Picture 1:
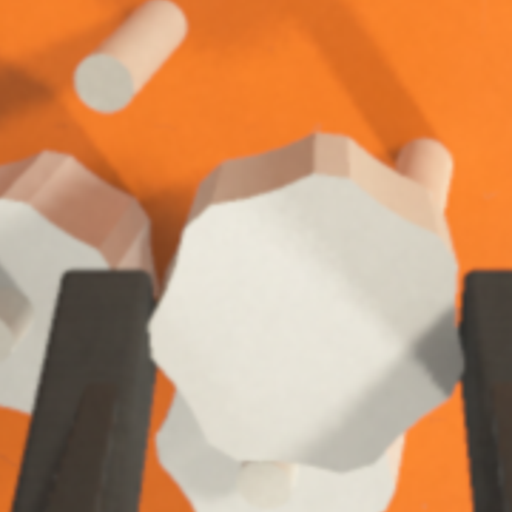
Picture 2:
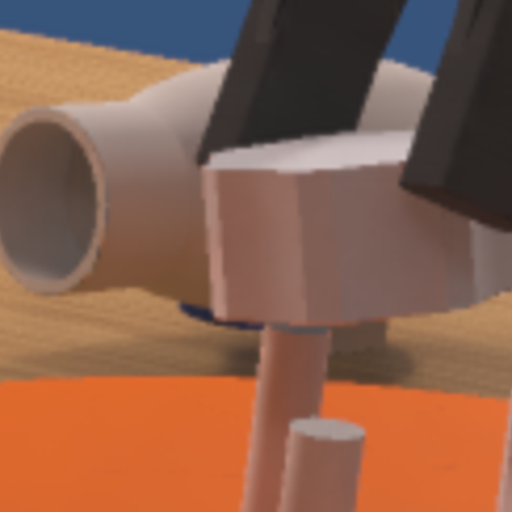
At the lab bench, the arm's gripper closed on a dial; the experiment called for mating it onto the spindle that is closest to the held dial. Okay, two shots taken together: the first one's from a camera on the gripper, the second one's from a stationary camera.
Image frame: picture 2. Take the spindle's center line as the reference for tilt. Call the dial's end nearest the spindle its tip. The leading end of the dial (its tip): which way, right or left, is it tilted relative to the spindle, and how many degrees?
Right, 11°

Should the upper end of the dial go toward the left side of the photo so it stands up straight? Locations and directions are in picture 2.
No

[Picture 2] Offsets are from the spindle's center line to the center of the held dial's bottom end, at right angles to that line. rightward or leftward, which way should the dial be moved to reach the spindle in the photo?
leftward

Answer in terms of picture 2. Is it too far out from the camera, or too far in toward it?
Too far in toward the camera, 8 mm.

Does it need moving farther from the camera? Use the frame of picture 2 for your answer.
Yes.

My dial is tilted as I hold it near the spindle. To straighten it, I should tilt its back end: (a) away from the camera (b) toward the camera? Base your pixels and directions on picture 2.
b
